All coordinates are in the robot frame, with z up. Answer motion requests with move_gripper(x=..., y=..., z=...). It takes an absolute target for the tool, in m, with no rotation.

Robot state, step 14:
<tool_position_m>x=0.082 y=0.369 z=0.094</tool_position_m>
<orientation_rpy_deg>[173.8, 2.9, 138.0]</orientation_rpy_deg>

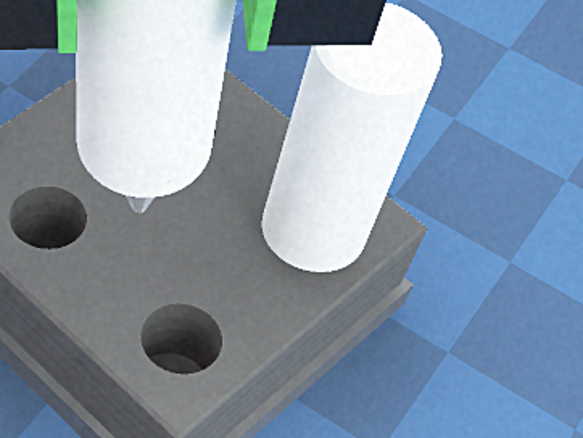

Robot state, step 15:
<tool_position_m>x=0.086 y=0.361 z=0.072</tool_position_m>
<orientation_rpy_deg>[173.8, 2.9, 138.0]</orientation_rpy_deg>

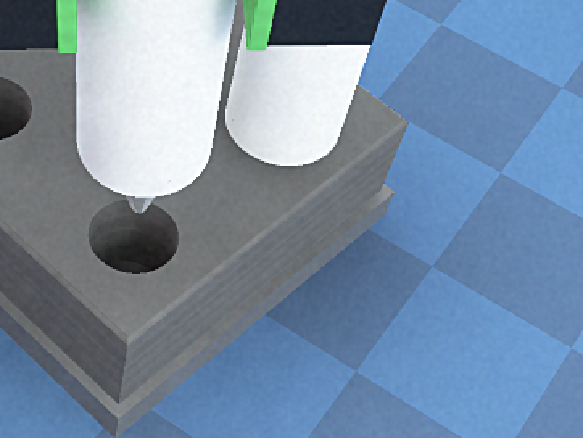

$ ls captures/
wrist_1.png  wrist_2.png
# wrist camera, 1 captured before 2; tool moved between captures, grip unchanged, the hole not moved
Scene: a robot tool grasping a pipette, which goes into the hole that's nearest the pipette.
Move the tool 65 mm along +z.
move_gripper(x=0.086, y=0.361, z=0.137)
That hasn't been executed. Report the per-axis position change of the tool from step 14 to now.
x=0.004 y=-0.008 z=-0.022
